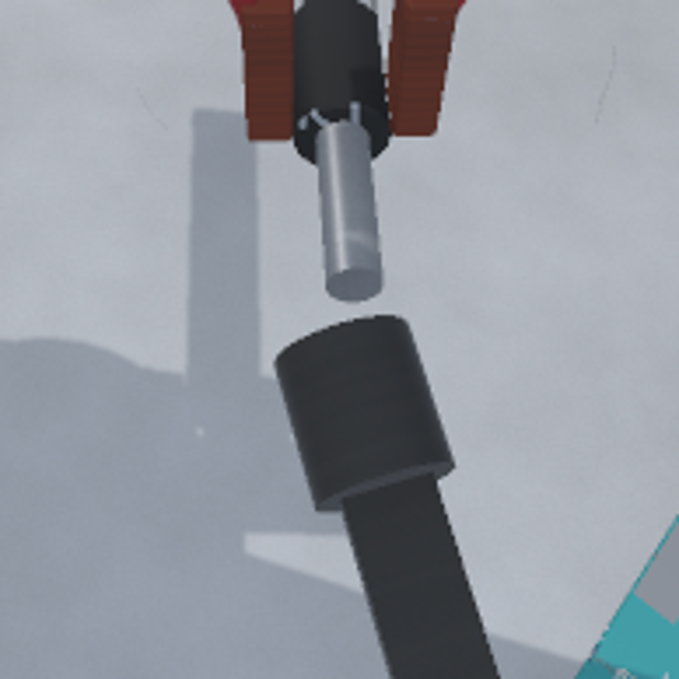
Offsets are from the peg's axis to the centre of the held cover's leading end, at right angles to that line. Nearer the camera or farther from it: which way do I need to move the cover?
Farther from it.
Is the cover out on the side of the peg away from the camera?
No
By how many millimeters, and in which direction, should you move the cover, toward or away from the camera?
1.9 mm away from the camera
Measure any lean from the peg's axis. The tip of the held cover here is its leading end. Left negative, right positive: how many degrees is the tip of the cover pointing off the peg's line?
-12°
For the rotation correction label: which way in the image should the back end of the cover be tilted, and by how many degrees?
Left, 12°
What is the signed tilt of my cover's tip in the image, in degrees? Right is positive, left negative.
-12°
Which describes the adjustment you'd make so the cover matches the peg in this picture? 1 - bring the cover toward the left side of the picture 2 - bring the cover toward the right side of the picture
2
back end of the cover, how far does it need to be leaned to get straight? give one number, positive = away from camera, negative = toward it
-17°
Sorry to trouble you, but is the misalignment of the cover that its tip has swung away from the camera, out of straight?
No
